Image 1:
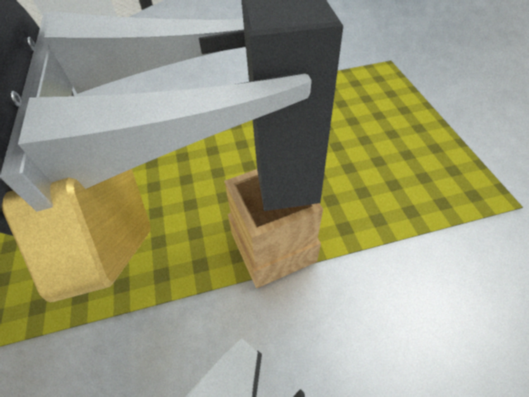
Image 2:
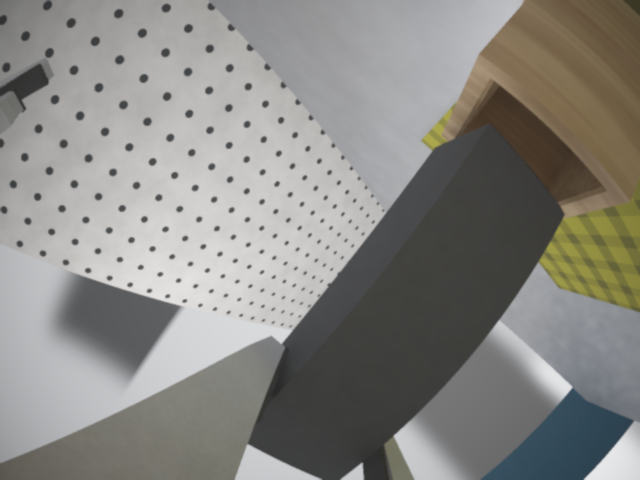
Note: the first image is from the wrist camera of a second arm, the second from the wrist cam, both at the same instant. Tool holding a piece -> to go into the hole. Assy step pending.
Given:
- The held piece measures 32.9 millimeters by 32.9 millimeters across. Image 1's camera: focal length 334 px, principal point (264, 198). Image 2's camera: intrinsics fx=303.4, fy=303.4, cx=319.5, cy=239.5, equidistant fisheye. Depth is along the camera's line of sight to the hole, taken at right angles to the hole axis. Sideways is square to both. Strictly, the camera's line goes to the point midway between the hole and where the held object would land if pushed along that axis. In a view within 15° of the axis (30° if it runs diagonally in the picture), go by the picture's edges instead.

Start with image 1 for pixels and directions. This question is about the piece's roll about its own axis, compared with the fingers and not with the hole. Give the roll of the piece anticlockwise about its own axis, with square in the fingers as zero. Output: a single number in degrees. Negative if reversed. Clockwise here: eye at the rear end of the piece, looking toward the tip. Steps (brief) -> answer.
Across its tip, its midline runs from (262, 190) to (311, 183)
Square in the fingers, that would run from (263, 192) to (311, 181)
So it's rolled about 6° clockwise
Final answer: -6

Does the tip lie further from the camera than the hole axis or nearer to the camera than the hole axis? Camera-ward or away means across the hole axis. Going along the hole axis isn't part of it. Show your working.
Image 1: tip at (287, 187), hole at (271, 194)
Image 2: tip at (498, 173), hole at (521, 158)
Let g be the gap along the axis, d the offset away from image 1's camera, and s the offset to the right in image 1
s ≈ 9.4 mm
In image 1 it looks 4.1 mm out along the axis: 0.6 g + 0.8 d - 0.03 s = 4.1
In image 2 it looks 7.8 mm out along the axis: 0.85 g + 0.31 d + 0.43 s = 7.8
Solving: g = 3.3 mm, d = 3.0 mm
Final answer: further

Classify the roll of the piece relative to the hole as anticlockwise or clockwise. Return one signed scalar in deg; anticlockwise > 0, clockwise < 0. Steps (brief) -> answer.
Across its tip, its midline runs from (262, 190) to (311, 183)
Matched to the hole, that would run from (264, 195) to (309, 179)
So it's rolled about 16° clockwise
Final answer: -16

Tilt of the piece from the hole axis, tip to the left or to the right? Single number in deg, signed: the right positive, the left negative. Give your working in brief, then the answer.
Tip at (287, 187)
50 mm back along its center line: (287, 120)
If it were straight, that would be at (289, 123)
The difference has a component of 1.9 px to the left
At about 2.05 px/mm, that's 1.9 / 2.05 = 0.9 mm
Its rear end leans asin(0.9 / 50) = 1° that way, so its tip points to the right
Final answer: 1

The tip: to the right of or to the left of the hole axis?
right

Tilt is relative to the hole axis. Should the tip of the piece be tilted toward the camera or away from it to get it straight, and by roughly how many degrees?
Away from the camera, 3°

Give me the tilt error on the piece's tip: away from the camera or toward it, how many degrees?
Toward the camera, 3°

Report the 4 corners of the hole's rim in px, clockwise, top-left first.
(235, 183), (284, 166), (310, 205), (257, 226)

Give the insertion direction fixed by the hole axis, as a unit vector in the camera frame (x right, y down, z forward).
[0.03, 0.59, 0.80]

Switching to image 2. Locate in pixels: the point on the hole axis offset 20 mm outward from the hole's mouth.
(482, 213)

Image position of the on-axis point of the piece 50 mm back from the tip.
(397, 312)

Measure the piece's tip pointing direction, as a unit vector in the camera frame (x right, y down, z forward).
[0.61, -0.79, -0.07]

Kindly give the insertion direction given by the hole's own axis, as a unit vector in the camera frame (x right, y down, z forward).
[0.65, -0.75, -0.07]

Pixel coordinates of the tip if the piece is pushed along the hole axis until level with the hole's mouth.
(503, 165)

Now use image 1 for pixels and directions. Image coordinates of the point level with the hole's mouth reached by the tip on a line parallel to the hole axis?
(287, 190)
